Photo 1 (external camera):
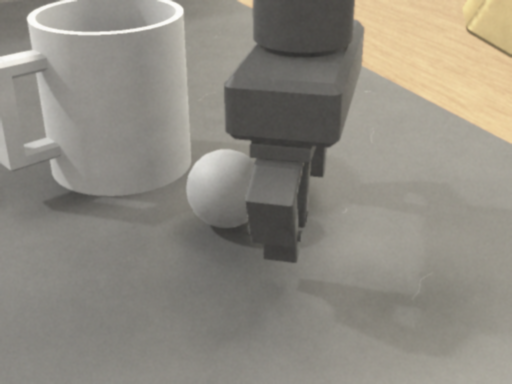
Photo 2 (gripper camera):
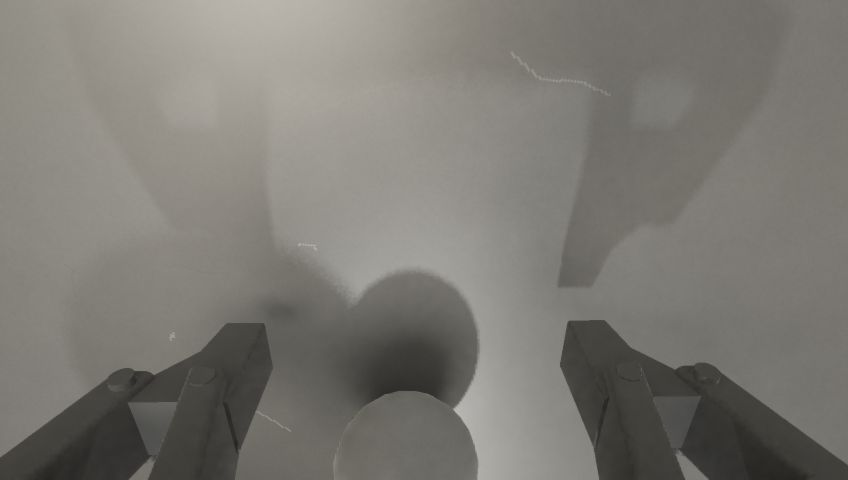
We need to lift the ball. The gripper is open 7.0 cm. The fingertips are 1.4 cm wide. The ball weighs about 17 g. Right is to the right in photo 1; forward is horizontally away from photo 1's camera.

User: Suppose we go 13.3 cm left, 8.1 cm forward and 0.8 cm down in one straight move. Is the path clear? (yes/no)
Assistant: no
